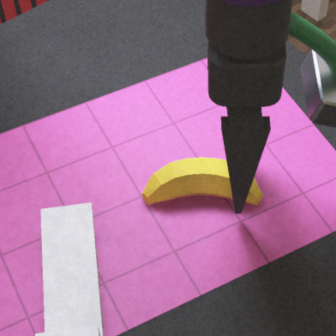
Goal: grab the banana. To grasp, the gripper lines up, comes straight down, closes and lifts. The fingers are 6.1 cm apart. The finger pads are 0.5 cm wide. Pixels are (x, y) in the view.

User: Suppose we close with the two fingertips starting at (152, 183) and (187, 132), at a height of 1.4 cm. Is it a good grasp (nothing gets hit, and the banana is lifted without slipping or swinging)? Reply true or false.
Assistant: false
